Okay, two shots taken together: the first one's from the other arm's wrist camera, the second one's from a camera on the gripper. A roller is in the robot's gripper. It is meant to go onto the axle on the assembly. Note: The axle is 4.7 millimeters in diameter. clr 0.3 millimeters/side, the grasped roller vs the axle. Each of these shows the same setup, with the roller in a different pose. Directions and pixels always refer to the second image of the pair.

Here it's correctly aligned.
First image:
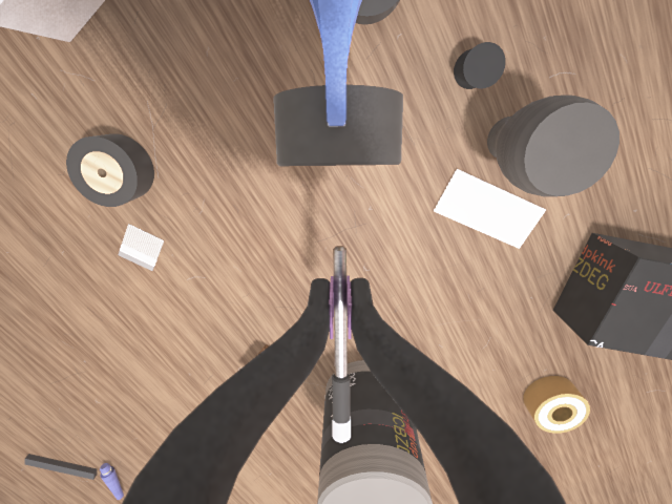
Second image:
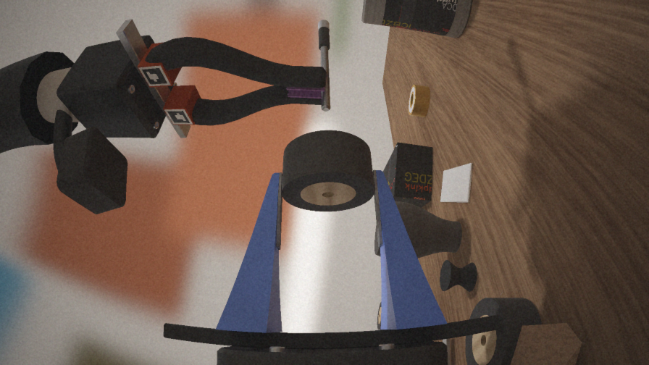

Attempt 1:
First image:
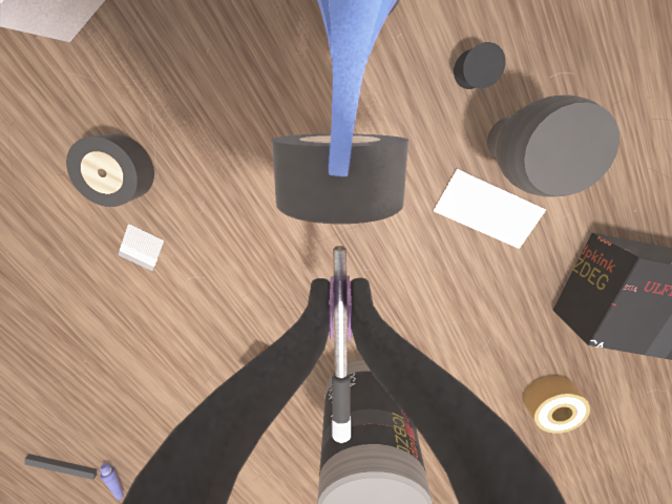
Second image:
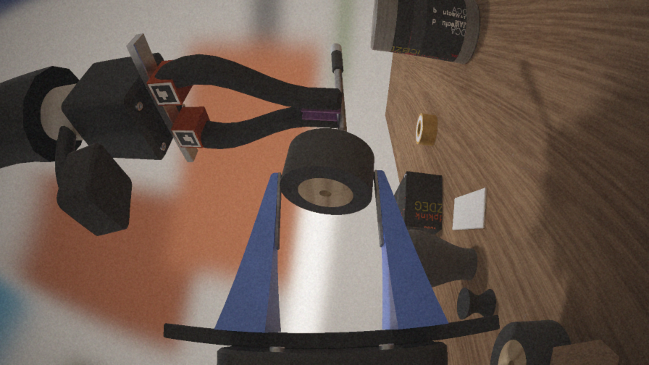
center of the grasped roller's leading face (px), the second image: (331, 156)
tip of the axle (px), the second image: (342, 132)
